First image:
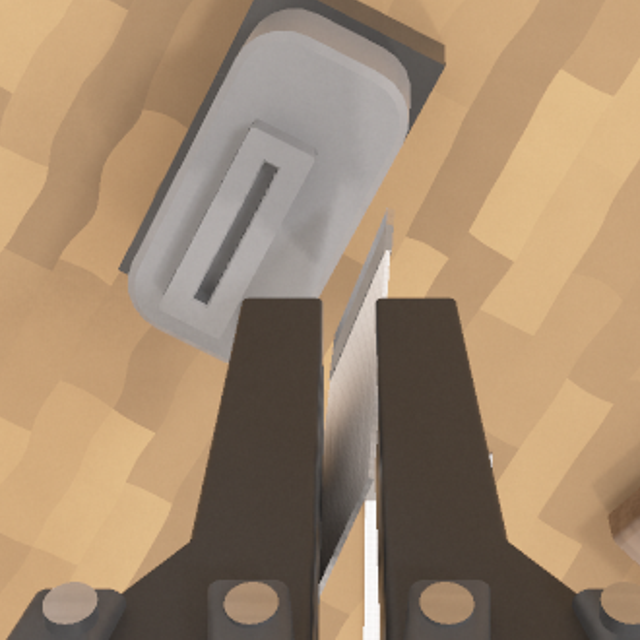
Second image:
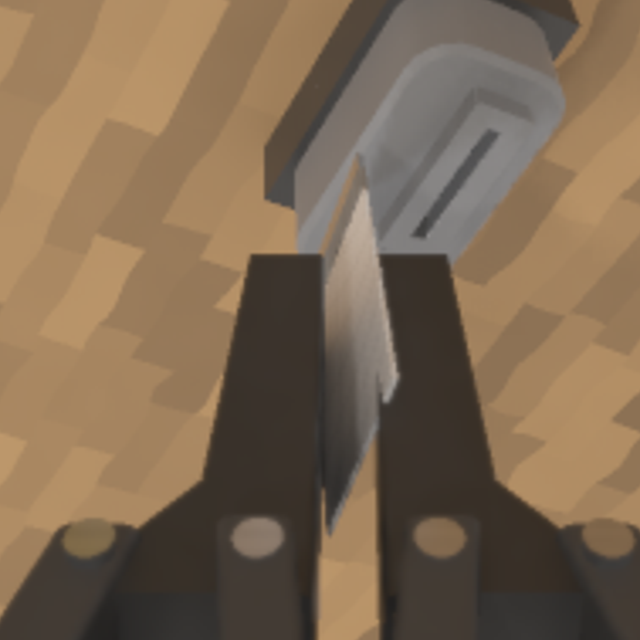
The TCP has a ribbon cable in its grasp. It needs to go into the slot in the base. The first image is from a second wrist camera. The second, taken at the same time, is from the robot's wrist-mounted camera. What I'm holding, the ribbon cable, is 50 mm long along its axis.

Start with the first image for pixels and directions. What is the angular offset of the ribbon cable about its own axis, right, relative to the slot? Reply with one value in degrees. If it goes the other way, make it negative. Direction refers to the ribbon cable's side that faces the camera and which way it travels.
-8
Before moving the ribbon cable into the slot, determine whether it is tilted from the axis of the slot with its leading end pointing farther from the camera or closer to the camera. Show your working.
If it were straight, the ribbon cable would be seen about 23° from end-on
It's seen about 35° from end-on
Its back end leans 35 - 23 = 12° farther from the camera, so its leading end points closer to the camera
So: closer
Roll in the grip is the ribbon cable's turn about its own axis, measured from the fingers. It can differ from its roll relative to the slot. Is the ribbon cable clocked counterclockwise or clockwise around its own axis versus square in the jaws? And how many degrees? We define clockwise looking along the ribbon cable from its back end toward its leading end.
clockwise, 19°
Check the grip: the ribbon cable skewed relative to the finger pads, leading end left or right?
right
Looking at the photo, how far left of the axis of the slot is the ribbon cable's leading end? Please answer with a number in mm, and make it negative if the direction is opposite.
-18.7
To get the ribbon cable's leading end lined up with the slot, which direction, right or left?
left
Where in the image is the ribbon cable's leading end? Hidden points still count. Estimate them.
(363, 273)
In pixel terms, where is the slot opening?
(235, 234)
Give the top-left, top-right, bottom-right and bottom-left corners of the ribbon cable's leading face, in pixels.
(387, 207), (394, 209), (341, 336), (334, 334)
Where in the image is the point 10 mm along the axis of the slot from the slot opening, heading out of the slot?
(224, 261)
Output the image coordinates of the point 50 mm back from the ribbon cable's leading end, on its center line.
(335, 553)
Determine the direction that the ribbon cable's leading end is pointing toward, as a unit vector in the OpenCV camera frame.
[0.07, -0.43, 0.90]
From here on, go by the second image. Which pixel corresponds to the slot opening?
(455, 186)
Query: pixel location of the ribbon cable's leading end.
(334, 218)
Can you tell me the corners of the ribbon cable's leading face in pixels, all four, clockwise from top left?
(356, 152), (362, 154), (314, 281), (307, 280)
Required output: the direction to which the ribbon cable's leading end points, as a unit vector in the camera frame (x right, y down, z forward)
[-0.07, -0.38, 0.92]
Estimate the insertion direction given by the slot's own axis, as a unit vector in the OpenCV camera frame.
[-0.06, -0.57, 0.82]
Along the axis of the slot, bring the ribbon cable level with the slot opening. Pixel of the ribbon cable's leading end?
(332, 181)
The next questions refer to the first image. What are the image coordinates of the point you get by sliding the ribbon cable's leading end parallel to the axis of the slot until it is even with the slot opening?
(366, 251)
